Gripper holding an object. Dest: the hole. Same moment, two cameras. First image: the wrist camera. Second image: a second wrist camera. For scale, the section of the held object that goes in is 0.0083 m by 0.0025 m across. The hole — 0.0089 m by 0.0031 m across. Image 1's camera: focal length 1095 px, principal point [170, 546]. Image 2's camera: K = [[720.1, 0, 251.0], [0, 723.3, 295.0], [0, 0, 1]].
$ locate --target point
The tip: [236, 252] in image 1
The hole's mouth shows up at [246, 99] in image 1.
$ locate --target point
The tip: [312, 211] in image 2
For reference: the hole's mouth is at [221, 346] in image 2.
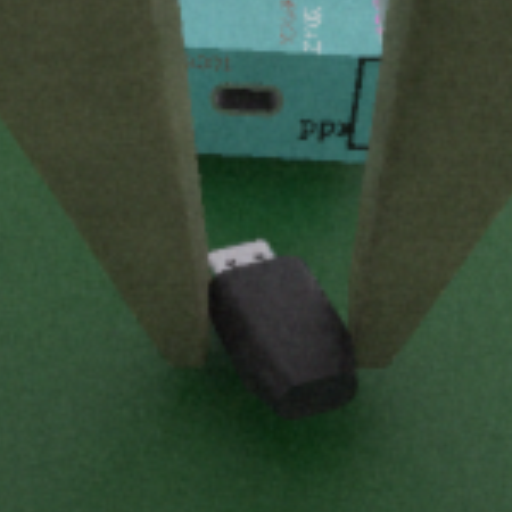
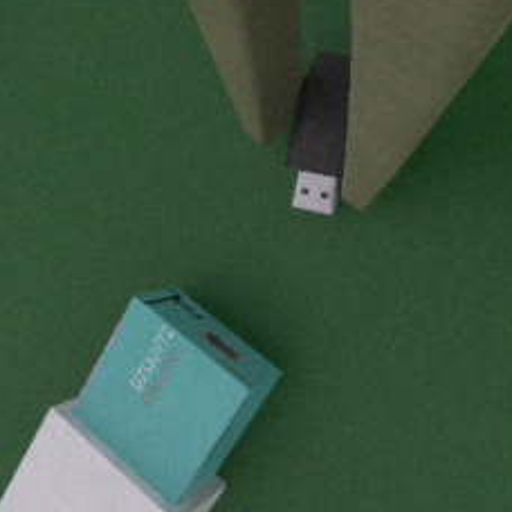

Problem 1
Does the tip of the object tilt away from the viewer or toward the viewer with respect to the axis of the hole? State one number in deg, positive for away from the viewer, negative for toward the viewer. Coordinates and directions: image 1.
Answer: -1
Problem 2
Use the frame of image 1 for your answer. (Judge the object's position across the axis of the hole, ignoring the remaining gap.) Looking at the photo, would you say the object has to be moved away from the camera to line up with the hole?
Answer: No
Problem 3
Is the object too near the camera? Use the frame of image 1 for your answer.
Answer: No
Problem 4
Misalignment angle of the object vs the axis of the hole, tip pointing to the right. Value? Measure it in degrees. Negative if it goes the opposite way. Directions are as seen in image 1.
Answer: -22
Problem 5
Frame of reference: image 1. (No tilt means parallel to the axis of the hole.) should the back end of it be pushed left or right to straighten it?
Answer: left
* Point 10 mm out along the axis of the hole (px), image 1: [244, 135]
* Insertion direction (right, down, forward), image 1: [0.08, -0.75, 0.65]
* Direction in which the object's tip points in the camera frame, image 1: [-0.29, -0.74, 0.61]
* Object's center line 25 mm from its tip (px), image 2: [341, 72]
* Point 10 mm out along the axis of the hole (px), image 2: [247, 304]
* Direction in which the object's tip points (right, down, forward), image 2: [-0.19, 0.96, 0.18]
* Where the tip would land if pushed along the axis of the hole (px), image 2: [231, 341]
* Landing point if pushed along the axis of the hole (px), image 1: [245, 130]
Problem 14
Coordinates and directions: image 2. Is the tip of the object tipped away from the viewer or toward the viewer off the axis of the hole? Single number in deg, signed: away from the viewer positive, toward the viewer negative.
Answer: -8
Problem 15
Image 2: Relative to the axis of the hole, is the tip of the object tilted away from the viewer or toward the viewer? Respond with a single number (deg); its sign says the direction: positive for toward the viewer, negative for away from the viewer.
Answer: 8
